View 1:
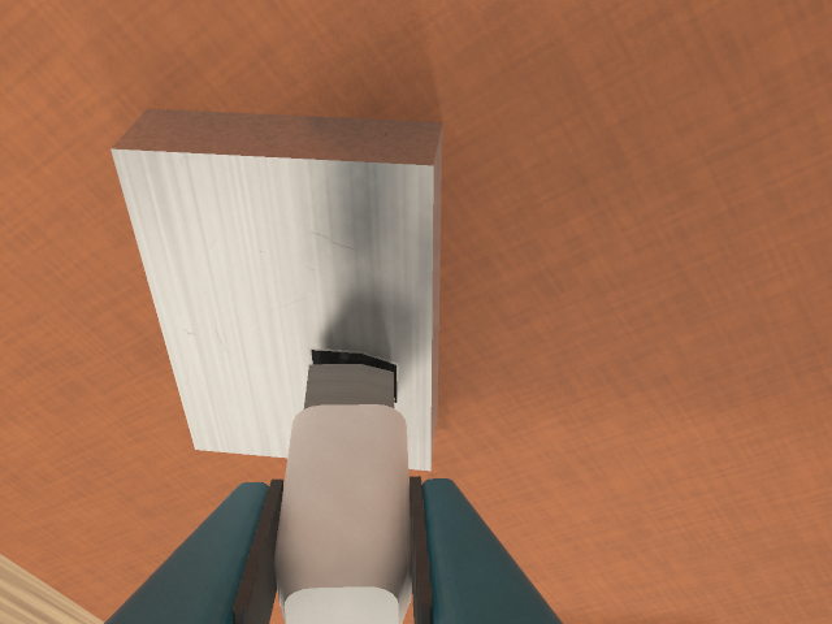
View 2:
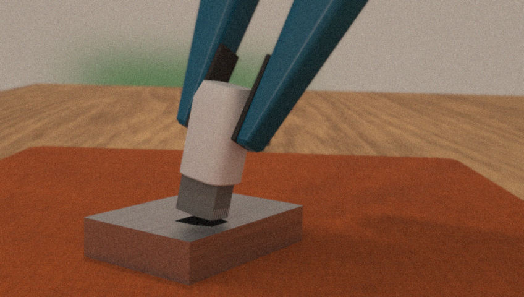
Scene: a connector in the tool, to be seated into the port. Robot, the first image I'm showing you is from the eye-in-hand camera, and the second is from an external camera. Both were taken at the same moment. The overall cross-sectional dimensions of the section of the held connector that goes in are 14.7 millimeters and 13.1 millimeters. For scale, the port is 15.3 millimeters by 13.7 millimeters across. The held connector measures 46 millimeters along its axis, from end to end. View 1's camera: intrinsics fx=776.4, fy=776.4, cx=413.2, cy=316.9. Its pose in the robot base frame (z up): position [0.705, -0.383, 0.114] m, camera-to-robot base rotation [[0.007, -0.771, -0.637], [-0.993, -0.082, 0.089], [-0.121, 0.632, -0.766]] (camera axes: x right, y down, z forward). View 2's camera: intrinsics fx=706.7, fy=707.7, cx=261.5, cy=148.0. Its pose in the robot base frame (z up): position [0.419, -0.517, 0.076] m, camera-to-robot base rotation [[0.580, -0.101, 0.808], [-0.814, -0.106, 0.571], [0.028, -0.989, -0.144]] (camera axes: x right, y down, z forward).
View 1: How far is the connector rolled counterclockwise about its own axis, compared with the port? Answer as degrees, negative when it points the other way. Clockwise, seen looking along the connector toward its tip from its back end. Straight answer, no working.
-1
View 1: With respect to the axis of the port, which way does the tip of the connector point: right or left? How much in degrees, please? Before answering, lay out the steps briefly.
Tip at (352, 391)
30 mm back along its center line: (346, 524)
If it were straight, that would be at (316, 532)
The difference has a component of 27.0 px right
At about 6.71 px/mm, that's 27.0 / 6.71 = 4.0 mm
Its back end leans asin(4.0 / 30) = 8° that way, so its tip points left
Answer: 8° left
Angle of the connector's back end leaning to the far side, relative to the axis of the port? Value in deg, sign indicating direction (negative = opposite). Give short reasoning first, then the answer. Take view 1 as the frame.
If it were straight, the connector would be seen about 46° from end-on
It's seen about 41° from end-on
Its back end leans 46 - 41 = 5° to the near side, so its tip points to the far side
Answer: -5
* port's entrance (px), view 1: (355, 380)
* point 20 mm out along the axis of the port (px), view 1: (333, 466)
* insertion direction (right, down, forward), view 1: [0.12, -0.63, 0.77]
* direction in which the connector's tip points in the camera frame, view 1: [-0.03, -0.58, 0.82]
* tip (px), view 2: (203, 213)
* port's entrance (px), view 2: (203, 220)
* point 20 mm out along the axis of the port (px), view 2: (204, 164)
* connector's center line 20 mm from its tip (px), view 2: (213, 158)
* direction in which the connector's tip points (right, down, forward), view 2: [-0.20, 0.97, 0.17]
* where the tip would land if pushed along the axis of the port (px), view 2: (203, 220)
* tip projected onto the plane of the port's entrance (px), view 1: (355, 380)
